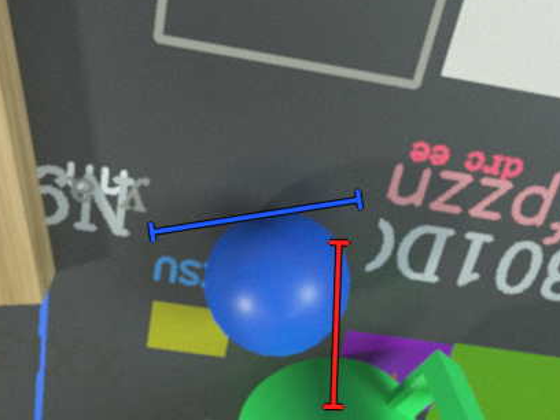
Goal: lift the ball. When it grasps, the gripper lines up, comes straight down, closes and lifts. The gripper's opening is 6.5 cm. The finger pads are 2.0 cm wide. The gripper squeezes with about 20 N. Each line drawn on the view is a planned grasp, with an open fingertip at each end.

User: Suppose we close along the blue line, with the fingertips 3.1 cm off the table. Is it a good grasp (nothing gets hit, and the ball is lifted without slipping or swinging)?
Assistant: No
